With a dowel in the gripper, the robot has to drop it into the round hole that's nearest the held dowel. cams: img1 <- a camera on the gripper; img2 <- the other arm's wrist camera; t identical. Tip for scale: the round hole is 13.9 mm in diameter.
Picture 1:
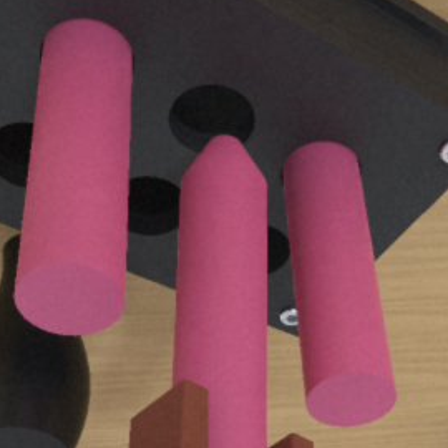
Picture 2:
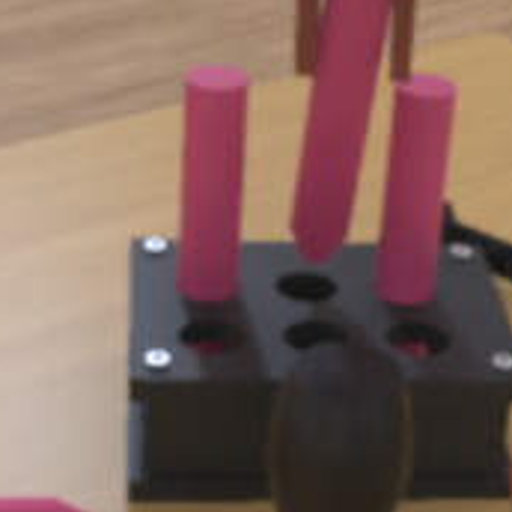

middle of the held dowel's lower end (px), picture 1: [225, 146]
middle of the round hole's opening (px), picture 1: [212, 120]
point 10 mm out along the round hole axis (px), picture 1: [213, 162]
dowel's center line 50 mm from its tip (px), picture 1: [218, 439]
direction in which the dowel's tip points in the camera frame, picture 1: [-0.02, -0.90, 0.44]
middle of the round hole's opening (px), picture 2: [306, 286]
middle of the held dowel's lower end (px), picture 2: [314, 256]
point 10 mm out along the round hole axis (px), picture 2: [309, 246]
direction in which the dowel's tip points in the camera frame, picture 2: [-0.16, 0.79, 0.60]
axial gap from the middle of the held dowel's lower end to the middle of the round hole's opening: 0.0068 m
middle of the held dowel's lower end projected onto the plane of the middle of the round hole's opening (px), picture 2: [312, 284]
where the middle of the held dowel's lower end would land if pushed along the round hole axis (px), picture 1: [223, 118]

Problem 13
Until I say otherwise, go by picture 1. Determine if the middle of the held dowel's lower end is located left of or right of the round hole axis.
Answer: right

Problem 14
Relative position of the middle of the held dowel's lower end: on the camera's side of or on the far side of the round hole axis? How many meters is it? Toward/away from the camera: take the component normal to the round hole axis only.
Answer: camera's side, 0.0004 m

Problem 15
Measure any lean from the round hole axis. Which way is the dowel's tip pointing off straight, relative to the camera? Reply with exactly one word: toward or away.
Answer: toward

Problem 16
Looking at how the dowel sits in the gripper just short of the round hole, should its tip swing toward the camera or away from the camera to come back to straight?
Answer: Its tip should swing 10° away from the camera.

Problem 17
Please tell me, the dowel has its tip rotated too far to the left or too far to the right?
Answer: Too far to the right.

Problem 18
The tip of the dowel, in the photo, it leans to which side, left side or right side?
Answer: right

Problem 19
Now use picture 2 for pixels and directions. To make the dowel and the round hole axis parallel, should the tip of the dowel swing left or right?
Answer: right

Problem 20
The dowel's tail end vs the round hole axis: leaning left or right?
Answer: right
